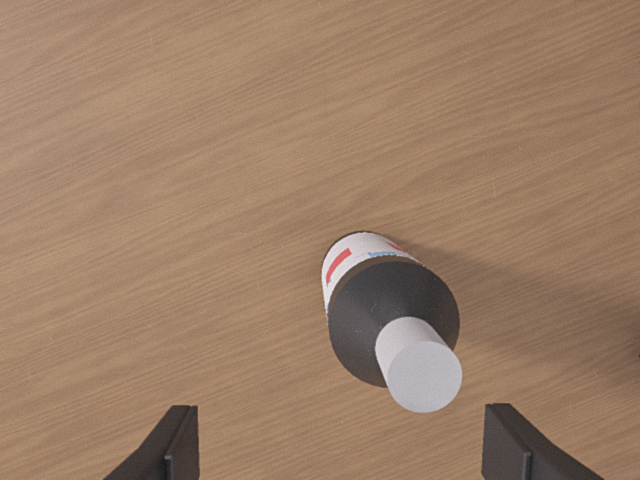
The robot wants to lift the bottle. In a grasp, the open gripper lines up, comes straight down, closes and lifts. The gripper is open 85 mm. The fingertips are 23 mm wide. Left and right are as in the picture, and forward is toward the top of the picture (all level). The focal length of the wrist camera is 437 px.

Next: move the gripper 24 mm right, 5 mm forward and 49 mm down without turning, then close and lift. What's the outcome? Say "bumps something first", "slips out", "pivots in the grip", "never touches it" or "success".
success
